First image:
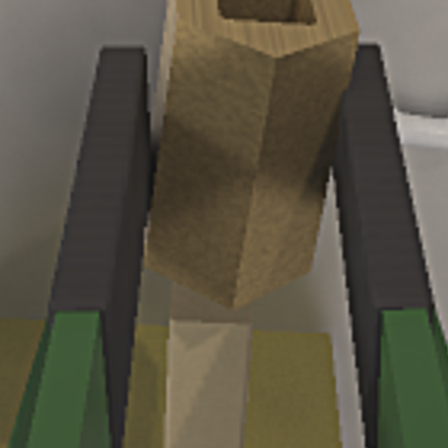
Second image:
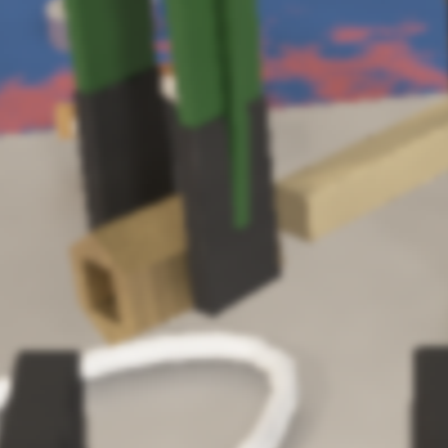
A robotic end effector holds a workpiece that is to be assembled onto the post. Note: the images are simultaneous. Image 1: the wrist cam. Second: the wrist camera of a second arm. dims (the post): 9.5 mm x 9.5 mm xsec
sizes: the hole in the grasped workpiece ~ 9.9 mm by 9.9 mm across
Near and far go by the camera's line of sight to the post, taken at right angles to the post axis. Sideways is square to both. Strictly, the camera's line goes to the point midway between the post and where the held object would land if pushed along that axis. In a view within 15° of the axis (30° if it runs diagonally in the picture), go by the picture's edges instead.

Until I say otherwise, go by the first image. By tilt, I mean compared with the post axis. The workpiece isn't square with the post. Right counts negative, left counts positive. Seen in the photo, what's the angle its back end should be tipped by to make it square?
5°
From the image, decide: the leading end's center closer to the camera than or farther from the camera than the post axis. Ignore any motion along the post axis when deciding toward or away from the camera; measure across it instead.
Closer
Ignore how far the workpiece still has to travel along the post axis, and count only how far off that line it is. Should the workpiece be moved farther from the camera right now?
Yes
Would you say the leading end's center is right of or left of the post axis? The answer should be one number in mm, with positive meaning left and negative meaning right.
-0.9
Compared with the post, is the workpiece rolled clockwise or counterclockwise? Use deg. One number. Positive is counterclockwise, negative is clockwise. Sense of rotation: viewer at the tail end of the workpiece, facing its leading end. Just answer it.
5
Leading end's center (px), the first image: (223, 233)
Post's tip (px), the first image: (212, 287)
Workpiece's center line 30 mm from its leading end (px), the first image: (261, 6)
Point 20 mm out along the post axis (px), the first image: (220, 149)
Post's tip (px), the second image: (291, 212)
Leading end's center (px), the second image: (250, 225)
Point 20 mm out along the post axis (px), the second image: (208, 254)
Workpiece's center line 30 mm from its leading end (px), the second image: (108, 287)
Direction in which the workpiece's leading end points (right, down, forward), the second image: [0.80, -0.23, 0.56]
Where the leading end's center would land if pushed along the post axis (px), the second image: (287, 206)
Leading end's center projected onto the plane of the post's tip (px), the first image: (219, 295)
